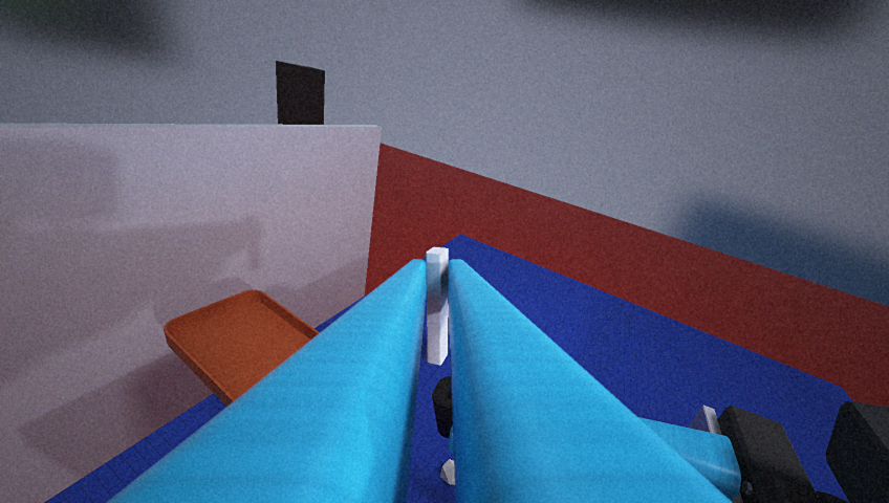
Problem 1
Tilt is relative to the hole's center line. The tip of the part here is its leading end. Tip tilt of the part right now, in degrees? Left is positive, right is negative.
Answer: +7°

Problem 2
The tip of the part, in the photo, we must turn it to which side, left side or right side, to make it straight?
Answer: right

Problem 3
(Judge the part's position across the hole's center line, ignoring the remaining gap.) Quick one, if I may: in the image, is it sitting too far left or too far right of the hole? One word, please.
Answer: left

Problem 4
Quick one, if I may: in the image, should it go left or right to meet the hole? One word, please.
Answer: right

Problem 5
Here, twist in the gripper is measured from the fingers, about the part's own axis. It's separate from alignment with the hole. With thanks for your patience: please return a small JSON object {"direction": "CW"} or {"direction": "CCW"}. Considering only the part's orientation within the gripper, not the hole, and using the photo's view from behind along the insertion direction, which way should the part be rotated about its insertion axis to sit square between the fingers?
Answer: {"direction": "CCW"}

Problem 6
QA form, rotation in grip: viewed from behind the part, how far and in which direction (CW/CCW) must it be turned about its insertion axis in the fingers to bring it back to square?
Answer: 20° CCW

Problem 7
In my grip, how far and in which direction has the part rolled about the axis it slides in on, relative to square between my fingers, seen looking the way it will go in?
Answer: 20° clockwise

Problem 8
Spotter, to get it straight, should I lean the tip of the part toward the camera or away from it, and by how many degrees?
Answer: Away from the camera, 6°

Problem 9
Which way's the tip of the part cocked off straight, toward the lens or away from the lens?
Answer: Toward

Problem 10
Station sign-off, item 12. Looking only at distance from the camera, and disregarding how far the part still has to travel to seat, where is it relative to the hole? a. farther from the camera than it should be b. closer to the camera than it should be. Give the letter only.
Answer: b
